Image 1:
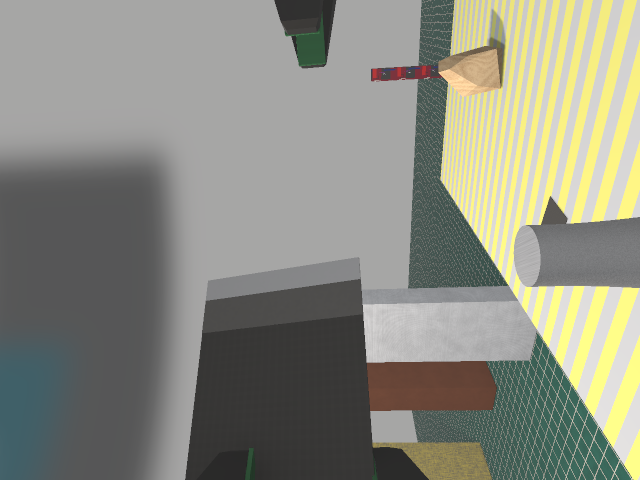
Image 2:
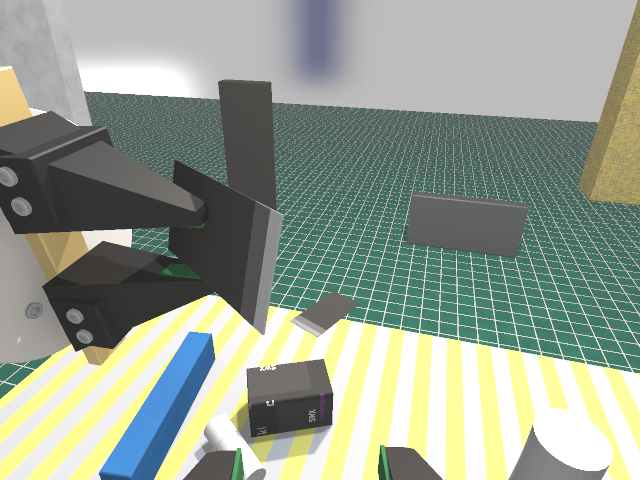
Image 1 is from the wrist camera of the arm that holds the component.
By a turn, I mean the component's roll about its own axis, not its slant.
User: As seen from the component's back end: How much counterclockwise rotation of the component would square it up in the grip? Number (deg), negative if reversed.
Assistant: -19
